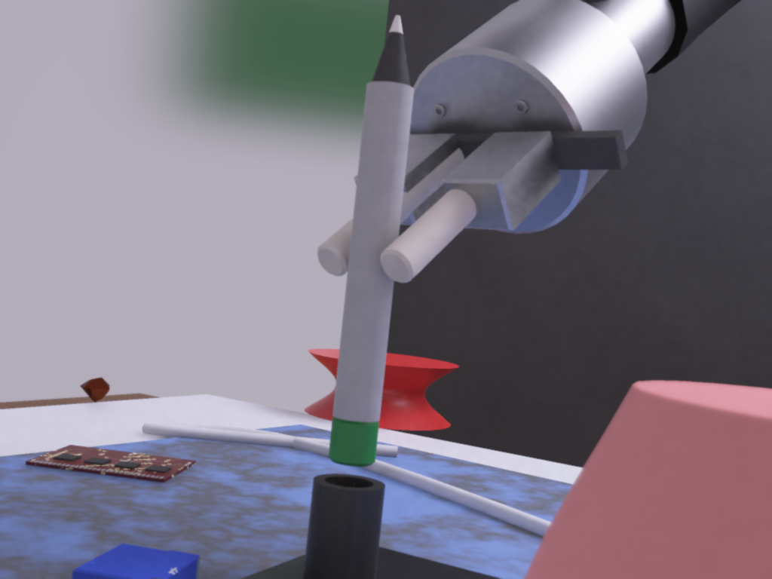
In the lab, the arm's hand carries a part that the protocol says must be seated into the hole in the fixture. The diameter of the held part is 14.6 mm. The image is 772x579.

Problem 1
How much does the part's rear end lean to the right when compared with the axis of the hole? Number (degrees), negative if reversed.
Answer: 0
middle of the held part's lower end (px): (351,462)
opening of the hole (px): (349,481)
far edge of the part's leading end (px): (351,458)
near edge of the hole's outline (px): (348,487)
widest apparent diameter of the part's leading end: 40 px
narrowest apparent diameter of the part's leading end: 8 px
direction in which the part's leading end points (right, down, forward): [-0.10, 0.99, 0.01]
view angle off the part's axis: 79 degrees
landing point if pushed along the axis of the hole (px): (349,481)
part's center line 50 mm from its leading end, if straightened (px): (368,301)
